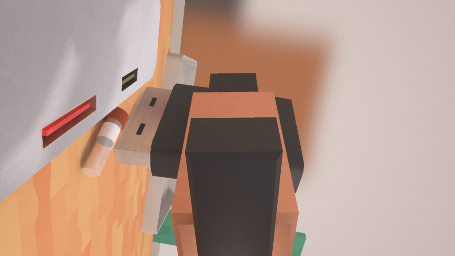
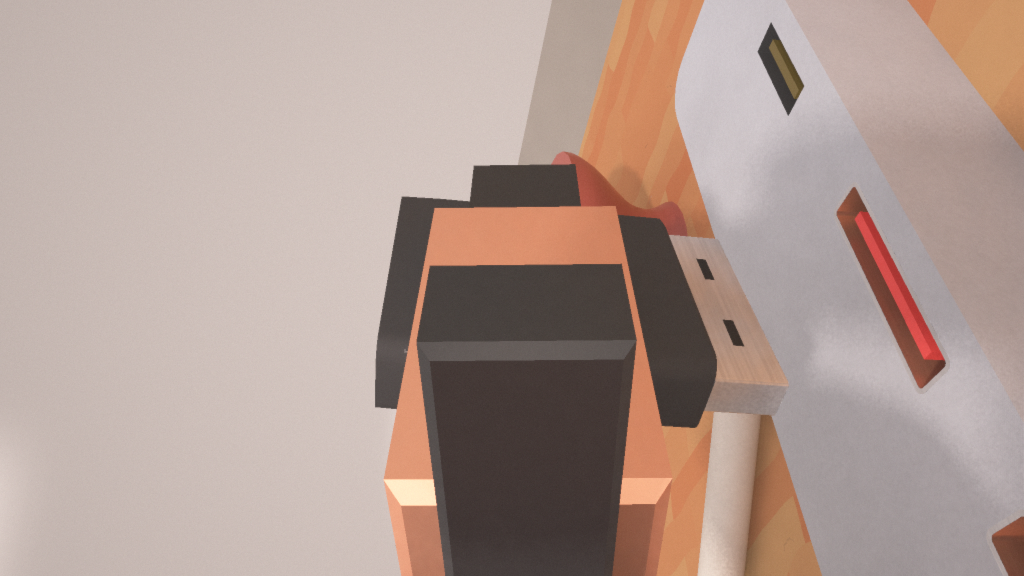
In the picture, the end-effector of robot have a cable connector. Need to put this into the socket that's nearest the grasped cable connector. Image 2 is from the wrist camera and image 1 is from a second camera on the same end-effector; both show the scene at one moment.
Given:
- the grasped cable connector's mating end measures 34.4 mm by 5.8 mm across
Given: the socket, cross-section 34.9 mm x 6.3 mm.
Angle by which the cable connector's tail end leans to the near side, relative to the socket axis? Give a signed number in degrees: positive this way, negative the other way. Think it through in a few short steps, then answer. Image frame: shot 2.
If it were straight, the cable connector would be seen about 64° from end-on
It's seen about 67° from end-on
Its tail end leans 67 - 64 = 3° to the far side, so its leading end points to the near side
Final answer: -3
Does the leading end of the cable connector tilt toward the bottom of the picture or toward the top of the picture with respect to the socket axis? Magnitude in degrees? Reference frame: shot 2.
down, 1°
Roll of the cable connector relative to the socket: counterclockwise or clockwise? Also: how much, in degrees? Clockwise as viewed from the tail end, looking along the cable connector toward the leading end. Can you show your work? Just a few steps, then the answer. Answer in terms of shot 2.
Across its leading end, its midline runs from (738,332) to (750,301)
Matched to the socket, that would run from (736,329) to (751,304)
So it's rolled about 14° counterclockwise
Final answer: counterclockwise, 14°
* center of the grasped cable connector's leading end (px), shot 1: (132,120)
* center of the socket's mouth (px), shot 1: (73,118)
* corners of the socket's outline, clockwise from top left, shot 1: (41,129), (96,94), (96,110), (42,148)
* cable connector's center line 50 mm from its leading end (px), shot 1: (289,140)
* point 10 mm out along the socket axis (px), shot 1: (102,123)
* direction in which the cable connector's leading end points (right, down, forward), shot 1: [-0.99, -0.13, -0.03]
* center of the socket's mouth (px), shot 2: (884,279)
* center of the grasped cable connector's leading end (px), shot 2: (744,317)
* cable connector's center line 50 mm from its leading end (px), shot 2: (397,290)
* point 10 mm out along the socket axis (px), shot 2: (822,275)
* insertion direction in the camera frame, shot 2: [0.99, 0.06, 0.15]
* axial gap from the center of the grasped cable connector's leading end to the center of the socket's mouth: 21.5 mm
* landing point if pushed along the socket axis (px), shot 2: (878,325)
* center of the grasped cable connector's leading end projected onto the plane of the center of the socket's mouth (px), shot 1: (65,108)
